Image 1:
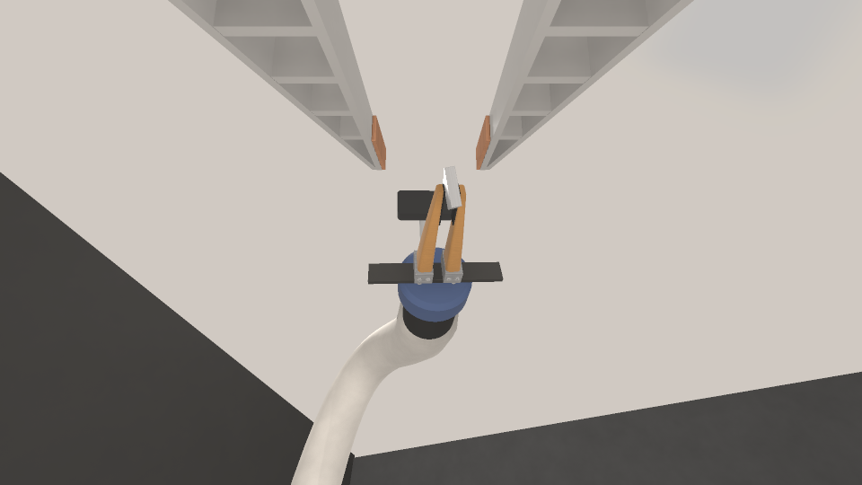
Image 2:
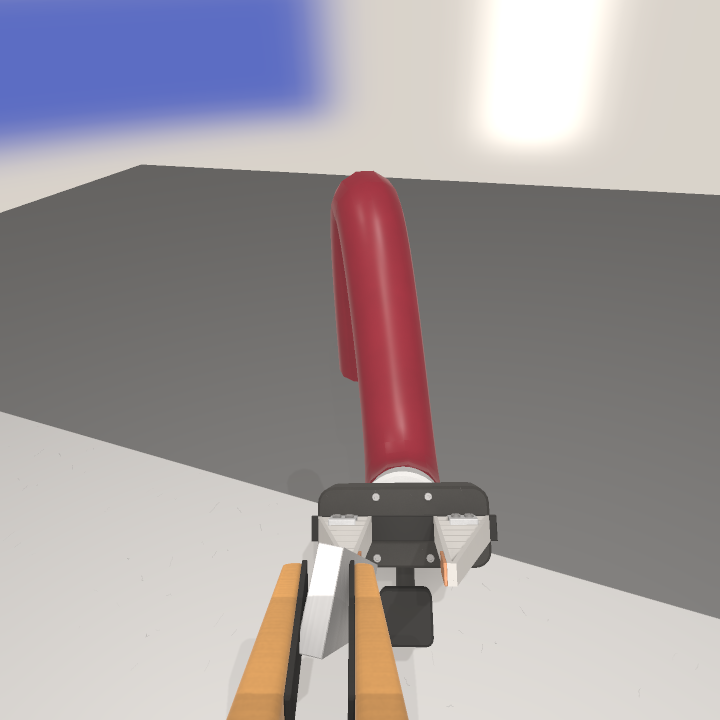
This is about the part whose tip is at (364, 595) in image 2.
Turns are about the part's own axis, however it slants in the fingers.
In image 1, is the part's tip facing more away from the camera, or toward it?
Toward

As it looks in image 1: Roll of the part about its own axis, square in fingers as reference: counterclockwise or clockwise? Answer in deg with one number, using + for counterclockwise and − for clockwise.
11.0

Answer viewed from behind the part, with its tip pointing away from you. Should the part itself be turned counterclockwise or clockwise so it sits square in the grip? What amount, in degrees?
Counterclockwise, 11.0°

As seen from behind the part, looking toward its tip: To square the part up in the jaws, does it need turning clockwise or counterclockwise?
Counterclockwise
